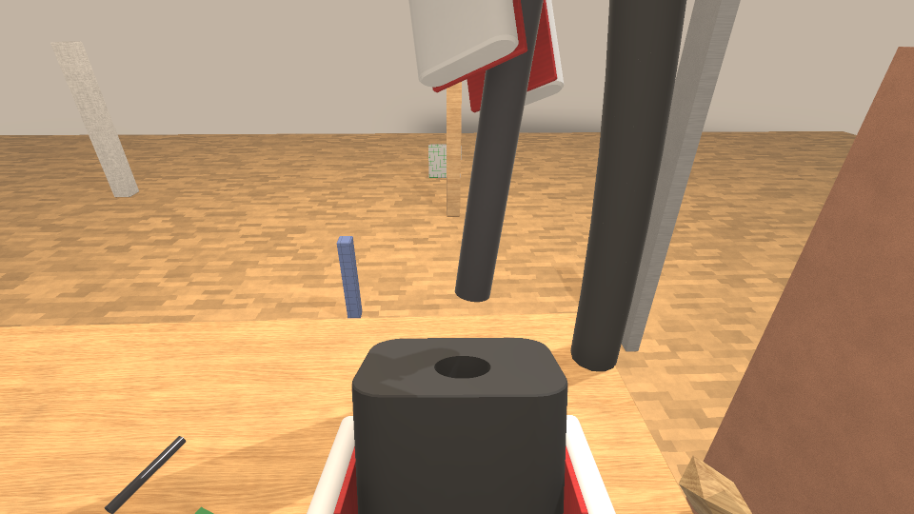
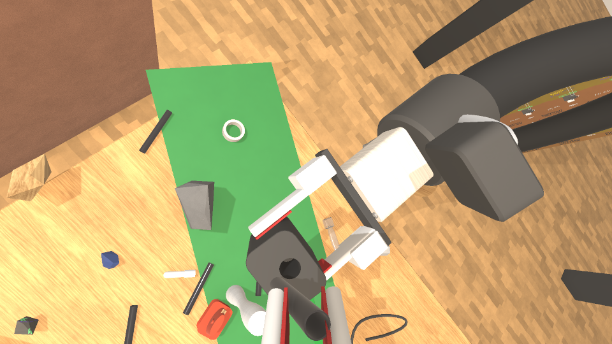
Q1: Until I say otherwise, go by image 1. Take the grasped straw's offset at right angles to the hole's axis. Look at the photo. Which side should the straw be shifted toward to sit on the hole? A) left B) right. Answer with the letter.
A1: A
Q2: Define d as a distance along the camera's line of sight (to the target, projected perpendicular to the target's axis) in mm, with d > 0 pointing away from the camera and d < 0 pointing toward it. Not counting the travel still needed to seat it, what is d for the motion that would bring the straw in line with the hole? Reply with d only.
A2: -8.7
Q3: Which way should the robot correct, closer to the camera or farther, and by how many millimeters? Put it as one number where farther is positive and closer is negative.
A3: -8.7 mm
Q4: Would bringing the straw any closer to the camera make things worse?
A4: No
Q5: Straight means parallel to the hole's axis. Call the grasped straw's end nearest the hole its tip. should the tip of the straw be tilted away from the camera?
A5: no
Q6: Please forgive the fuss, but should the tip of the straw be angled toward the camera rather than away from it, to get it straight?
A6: Yes
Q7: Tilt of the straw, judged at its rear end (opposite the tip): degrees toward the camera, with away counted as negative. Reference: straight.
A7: 15°
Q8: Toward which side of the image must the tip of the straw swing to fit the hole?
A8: Right
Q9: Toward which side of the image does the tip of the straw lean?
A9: Left
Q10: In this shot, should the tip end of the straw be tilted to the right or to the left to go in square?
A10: It should be tilted to the right.
